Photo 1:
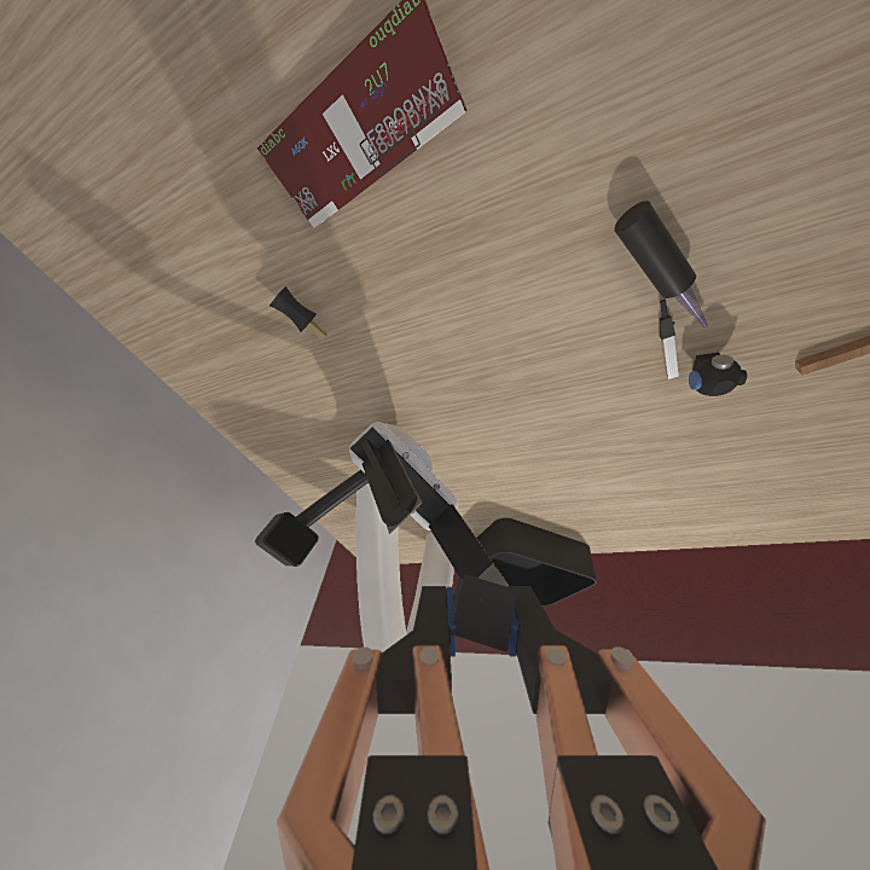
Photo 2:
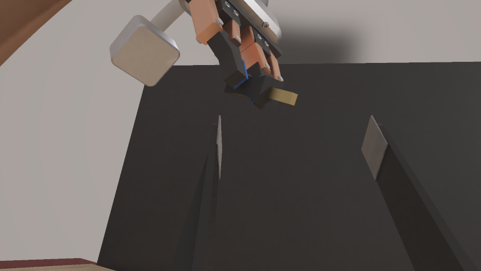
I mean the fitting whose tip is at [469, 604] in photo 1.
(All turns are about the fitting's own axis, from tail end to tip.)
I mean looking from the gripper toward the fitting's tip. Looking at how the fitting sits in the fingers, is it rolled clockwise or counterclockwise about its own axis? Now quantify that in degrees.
Clockwise, 16°
